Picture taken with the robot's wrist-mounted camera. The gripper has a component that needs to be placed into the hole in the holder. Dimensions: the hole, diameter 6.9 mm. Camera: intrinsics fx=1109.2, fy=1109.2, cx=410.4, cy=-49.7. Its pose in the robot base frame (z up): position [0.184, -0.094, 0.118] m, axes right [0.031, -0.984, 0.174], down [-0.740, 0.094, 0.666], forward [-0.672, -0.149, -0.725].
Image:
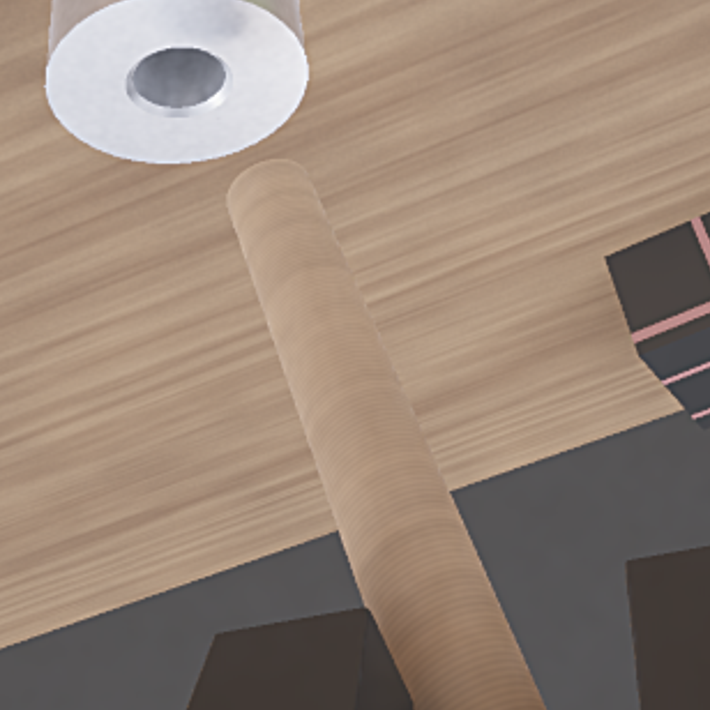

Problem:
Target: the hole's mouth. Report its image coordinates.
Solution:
(179, 83)

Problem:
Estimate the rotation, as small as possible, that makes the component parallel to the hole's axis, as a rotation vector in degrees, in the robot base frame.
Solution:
[-11, -10, 0]

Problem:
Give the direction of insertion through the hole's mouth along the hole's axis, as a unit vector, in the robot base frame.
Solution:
[0.00, 0.00, -1.00]

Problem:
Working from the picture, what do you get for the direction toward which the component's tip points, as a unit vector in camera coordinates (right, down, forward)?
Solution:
[-0.36, -0.49, 0.79]

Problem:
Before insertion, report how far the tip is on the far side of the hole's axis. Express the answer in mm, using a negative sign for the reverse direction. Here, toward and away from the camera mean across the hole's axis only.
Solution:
2.2

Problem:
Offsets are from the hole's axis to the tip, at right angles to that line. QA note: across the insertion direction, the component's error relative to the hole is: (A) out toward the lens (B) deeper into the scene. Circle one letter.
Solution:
B

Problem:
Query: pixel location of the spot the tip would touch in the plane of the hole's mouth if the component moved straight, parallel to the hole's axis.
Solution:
(259, 95)

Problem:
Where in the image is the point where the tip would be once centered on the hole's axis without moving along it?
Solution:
(182, 182)

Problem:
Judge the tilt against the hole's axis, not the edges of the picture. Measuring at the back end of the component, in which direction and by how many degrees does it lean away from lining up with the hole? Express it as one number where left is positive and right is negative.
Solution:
-11°

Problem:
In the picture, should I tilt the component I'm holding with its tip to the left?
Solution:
No

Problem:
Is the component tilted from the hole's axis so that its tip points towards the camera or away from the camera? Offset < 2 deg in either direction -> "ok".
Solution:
Away

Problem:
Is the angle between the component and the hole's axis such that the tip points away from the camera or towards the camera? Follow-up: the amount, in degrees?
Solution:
11 deg away

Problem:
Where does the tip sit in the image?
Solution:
(268, 192)

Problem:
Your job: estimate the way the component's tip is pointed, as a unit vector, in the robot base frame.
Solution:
[-0.18, 0.19, -0.96]

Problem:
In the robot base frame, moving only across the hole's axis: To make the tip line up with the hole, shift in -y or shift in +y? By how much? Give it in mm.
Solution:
5.8 mm +y

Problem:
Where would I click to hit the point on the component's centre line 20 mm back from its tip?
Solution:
(360, 426)

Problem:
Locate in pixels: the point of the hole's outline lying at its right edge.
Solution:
(226, 79)

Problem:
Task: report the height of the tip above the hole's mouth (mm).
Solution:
9.0
